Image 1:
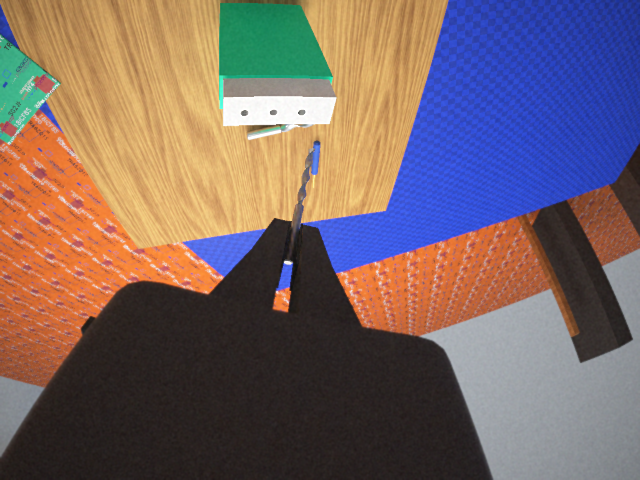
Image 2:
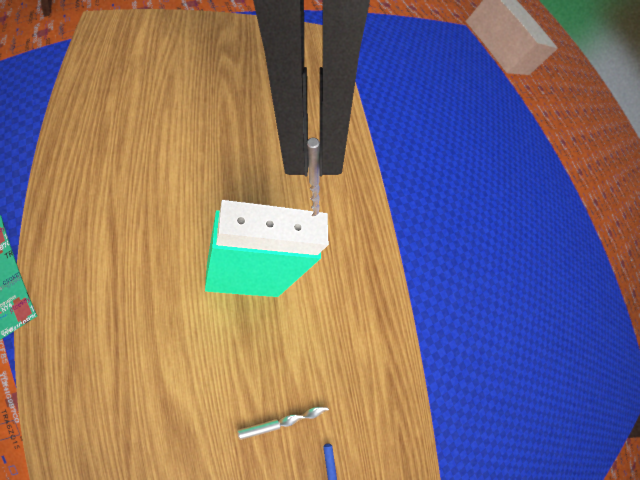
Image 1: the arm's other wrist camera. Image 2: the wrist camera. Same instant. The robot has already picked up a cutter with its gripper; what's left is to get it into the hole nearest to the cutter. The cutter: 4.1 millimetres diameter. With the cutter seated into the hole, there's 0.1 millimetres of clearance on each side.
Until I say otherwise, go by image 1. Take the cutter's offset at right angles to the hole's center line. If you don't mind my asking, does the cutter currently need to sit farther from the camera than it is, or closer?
closer

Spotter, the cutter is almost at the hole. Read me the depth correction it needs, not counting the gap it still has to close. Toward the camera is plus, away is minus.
+4 mm

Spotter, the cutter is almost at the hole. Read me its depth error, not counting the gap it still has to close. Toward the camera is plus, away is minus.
-4 mm

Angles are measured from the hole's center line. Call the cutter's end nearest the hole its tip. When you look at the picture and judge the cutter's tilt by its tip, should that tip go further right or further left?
The tip should go further left.

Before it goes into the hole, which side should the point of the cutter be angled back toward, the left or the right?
It should be angled back toward the left.
